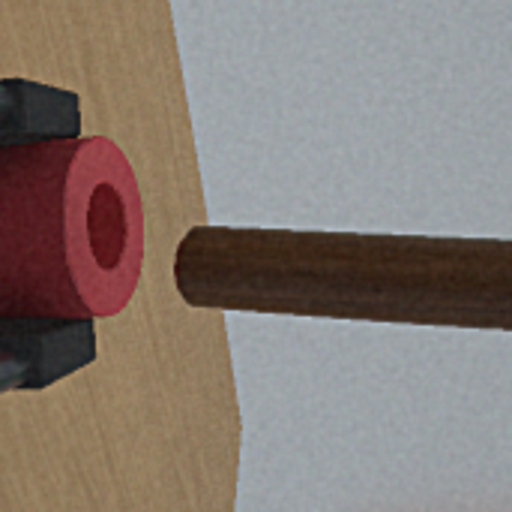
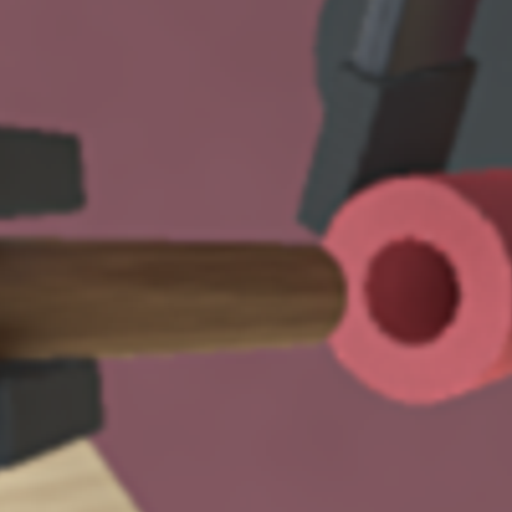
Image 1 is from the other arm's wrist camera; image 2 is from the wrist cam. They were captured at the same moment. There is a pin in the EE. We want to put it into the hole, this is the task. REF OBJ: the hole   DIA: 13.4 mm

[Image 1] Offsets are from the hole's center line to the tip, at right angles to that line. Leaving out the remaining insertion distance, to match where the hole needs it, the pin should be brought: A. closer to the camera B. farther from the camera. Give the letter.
A

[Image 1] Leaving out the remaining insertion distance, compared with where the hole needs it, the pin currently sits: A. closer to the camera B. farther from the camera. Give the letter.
B

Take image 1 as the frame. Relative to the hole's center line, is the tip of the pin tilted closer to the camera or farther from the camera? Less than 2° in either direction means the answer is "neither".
farther

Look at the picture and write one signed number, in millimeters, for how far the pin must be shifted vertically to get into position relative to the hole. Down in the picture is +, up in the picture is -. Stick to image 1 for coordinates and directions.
-6.5 mm

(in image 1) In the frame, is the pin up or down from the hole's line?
It's down from the line in the frame.
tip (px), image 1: (187, 265)
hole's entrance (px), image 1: (108, 226)
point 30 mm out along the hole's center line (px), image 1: (300, 214)
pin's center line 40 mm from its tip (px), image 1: (455, 282)
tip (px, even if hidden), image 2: (313, 293)
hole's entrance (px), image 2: (410, 291)
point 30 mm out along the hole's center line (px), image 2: (279, 321)
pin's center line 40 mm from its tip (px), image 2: (81, 298)
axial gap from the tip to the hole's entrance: 11.5 mm
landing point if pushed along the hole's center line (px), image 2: (361, 284)
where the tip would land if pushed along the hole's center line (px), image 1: (117, 268)

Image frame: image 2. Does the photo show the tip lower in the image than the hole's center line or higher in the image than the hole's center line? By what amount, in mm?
higher, 2.2 mm

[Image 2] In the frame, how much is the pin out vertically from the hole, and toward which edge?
2.2 mm, toward the top edge
